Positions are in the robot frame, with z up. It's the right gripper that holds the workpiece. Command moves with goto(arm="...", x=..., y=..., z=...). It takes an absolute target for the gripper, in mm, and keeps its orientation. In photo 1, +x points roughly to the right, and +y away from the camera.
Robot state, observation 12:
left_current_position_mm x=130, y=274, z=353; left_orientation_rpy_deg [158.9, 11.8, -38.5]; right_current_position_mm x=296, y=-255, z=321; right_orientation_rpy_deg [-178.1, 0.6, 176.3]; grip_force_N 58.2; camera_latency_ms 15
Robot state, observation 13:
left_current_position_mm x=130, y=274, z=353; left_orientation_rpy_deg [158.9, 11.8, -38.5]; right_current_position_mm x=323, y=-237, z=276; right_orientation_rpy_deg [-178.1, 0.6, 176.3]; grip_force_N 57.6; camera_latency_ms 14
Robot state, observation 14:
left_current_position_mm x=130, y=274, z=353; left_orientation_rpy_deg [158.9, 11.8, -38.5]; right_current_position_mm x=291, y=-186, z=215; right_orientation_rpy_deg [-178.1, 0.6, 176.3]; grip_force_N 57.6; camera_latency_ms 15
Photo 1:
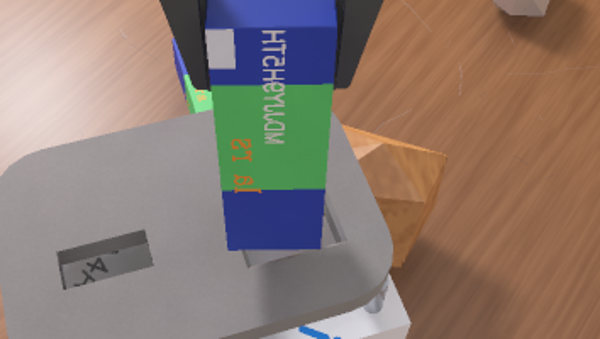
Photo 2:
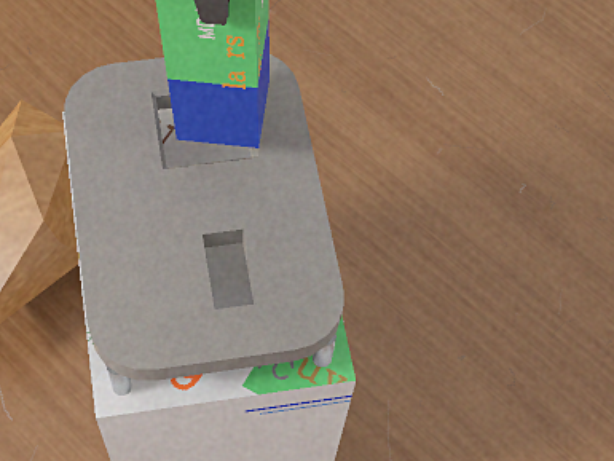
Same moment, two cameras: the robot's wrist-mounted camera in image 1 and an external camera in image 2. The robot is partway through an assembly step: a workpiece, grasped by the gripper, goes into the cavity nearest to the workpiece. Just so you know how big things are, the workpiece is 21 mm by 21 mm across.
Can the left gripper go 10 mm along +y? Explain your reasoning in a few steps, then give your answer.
Now at x=130, y=274, z=353
Move by x=0, y=10, z=0
x: 130 + 0 = 130
y: 274 + 10 = 284
z: 353 + 0 = 353
=> goto(arm="left", x=130, y=284, z=353)

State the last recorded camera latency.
15 ms

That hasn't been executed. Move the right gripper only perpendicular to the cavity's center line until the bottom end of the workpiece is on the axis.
goto(arm="right", x=294, y=-180, z=215)
